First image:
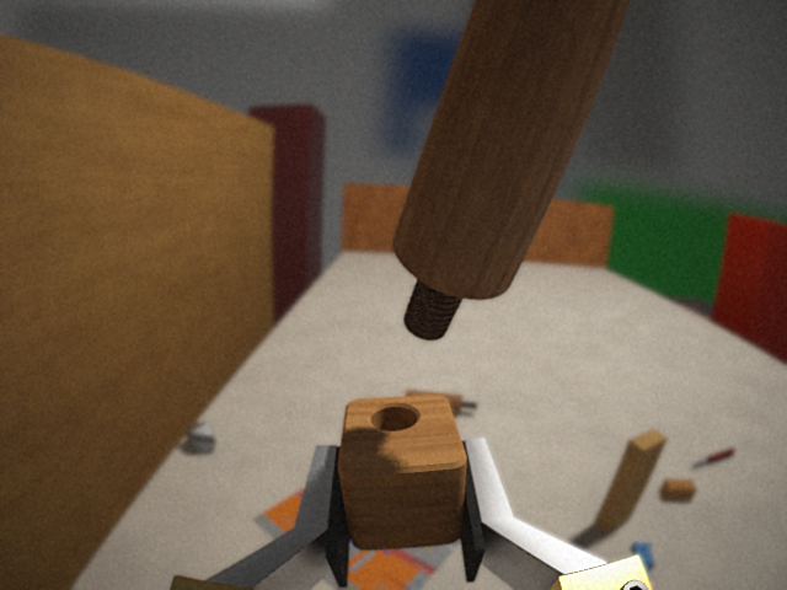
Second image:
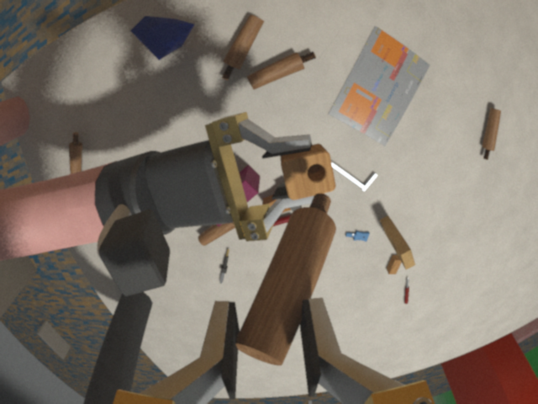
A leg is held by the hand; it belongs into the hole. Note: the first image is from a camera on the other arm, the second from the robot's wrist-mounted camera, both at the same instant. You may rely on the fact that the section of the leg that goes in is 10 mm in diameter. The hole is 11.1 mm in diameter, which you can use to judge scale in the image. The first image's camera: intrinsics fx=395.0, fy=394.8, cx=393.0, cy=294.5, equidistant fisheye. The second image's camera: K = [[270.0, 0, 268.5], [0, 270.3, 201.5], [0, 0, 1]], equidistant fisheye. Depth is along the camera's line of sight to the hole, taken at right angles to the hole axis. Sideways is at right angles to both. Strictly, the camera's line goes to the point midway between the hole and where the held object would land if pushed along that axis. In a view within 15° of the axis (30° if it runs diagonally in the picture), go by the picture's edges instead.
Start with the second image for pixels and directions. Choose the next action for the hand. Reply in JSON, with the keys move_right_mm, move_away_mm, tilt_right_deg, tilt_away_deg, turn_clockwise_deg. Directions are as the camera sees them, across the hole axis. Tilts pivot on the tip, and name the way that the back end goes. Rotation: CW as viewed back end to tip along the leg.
{"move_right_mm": 3.4, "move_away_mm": -7.0, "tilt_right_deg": 29, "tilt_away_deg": -11, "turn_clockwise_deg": 0}
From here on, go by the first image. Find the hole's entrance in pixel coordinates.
[393, 416]
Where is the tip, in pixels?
[424, 324]
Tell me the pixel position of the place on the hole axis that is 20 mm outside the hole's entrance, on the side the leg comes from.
[389, 337]
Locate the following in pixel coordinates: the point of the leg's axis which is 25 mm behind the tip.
[466, 225]
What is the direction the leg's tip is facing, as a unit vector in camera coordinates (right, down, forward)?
[-0.24, 0.73, 0.65]
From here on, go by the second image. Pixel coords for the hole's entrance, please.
[316, 173]
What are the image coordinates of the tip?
[322, 199]
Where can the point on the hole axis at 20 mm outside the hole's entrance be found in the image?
[322, 183]
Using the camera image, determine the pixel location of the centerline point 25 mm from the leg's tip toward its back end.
[308, 235]
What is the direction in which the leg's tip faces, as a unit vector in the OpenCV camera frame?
[0.38, -0.66, 0.64]
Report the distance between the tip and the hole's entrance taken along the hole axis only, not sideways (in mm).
23.2
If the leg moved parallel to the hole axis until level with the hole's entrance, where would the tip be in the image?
[316, 185]
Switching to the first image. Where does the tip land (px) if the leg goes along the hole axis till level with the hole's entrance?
[426, 418]
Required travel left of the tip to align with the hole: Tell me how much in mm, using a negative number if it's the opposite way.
7.6
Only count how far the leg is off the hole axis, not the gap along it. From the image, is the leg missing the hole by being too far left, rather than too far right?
No
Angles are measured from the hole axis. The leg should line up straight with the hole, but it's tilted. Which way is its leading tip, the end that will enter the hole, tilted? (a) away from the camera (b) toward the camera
a
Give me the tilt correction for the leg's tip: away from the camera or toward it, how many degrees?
Toward the camera, 27°
